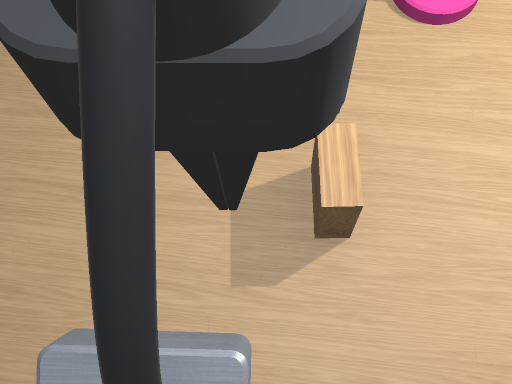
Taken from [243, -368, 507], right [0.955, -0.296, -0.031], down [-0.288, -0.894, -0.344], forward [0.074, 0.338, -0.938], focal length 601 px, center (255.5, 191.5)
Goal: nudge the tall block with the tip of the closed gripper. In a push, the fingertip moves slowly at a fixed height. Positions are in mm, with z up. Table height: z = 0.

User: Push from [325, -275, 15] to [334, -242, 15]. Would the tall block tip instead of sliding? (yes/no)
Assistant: no
